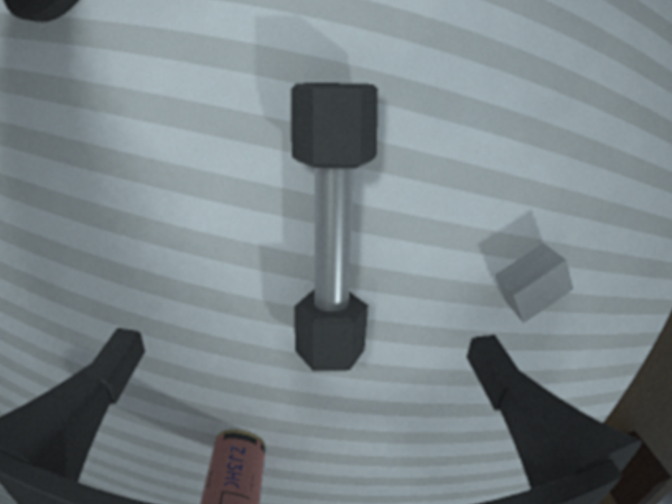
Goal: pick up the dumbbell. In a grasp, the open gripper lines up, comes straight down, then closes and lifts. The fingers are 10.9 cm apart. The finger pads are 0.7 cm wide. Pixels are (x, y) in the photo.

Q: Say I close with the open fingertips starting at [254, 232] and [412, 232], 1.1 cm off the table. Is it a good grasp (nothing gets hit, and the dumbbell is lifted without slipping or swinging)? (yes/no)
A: yes
